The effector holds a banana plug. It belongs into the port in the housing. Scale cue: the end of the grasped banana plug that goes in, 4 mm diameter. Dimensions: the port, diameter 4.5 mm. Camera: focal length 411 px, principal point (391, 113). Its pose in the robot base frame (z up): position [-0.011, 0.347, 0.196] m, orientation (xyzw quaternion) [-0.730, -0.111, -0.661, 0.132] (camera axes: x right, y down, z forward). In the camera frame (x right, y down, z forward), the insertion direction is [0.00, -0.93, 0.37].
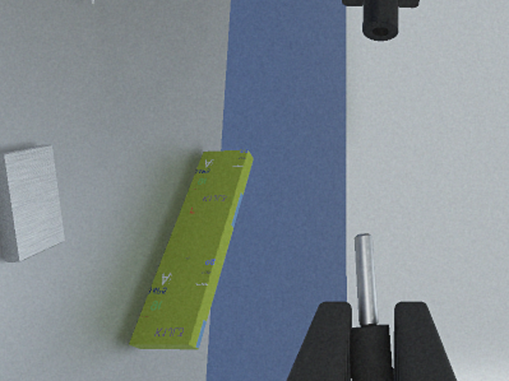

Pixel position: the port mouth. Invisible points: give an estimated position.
(380, 31)

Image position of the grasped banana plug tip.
(363, 234)

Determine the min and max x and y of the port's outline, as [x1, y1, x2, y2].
[372, 26, 388, 36]

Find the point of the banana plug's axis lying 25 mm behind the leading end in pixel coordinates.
(371, 367)

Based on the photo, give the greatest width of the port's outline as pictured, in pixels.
16 px

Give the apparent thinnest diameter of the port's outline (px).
9 px

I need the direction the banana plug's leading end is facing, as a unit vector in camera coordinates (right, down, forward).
[-0.09, -0.91, 0.41]

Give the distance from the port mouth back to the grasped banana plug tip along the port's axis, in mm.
53 mm

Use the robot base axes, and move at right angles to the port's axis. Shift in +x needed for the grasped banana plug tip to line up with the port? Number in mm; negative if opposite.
2

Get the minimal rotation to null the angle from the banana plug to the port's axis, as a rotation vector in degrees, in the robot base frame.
[6, 0, 2]

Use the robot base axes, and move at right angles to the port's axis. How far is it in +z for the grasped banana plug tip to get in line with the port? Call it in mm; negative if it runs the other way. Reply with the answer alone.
3

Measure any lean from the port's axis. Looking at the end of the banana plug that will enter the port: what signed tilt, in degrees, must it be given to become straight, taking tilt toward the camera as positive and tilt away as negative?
2°

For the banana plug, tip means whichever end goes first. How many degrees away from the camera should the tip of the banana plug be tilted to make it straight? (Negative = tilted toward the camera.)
-2°

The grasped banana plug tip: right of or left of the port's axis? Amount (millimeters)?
Left, 3 mm

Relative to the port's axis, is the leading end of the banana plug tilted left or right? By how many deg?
Left, 5 degrees

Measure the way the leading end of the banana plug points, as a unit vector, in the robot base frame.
[0.06, 0.99, -0.09]

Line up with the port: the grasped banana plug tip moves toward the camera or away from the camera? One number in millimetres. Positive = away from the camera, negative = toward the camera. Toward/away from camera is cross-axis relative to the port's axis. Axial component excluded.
2
